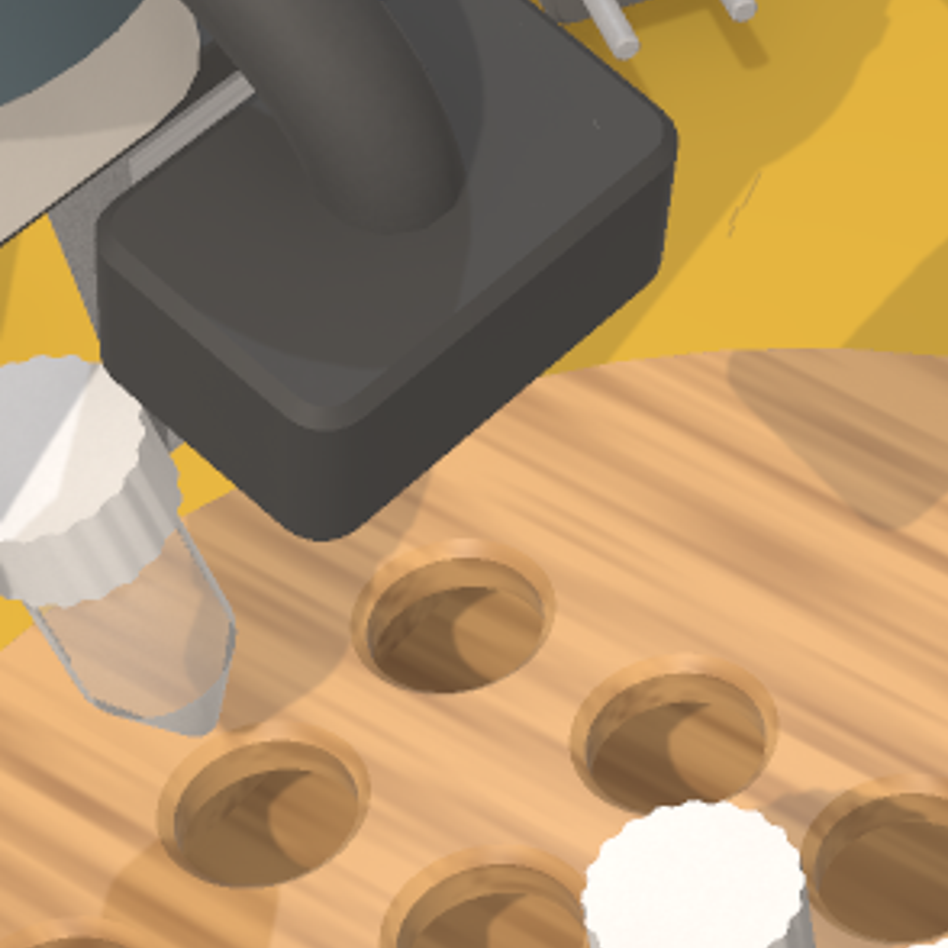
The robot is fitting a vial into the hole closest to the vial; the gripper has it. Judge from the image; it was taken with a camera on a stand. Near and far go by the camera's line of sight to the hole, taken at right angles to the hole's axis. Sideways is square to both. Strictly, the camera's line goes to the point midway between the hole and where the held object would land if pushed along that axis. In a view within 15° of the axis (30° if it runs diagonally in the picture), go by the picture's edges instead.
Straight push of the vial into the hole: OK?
Not yet. Tilt the vial's top 8° right and 7° away from the camera, pivoting on its tip. Shift the vial 4.7 mm right and 6.5 mm towards the camera. Then push it straight in.
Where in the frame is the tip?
x=198, y=719
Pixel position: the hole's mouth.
x=263, y=803
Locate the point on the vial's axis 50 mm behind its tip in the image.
x=66, y=501
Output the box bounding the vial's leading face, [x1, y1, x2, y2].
[178, 701, 218, 737]
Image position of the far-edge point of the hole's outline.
x=244, y=736
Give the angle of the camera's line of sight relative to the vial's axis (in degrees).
35°
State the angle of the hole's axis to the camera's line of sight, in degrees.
40°
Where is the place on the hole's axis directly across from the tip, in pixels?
x=247, y=747
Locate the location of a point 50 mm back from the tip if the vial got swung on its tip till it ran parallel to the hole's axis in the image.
x=117, y=443
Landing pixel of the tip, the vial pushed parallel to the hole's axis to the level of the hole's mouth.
x=215, y=775
